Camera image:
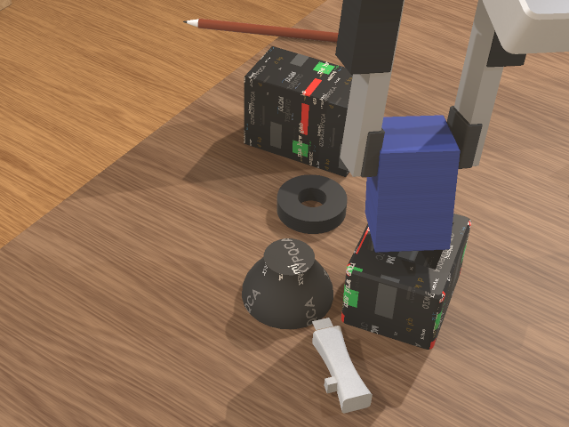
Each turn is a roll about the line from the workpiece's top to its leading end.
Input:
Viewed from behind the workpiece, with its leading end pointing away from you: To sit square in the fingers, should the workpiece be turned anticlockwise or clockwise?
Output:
Anticlockwise
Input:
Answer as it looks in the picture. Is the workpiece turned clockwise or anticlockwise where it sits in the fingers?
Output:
Clockwise
